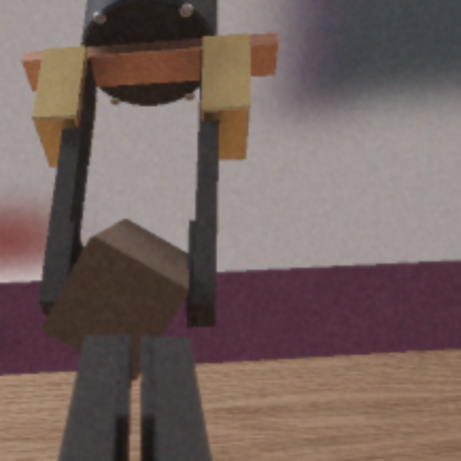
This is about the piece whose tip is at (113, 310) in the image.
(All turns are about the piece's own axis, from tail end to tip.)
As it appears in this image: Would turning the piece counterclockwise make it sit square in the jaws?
yes
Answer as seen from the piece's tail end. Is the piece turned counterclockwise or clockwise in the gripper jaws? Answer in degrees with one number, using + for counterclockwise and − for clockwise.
30
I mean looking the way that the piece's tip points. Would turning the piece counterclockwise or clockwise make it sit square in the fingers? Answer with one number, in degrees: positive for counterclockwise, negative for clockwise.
-30
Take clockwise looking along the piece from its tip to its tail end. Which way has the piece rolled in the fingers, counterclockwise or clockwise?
clockwise
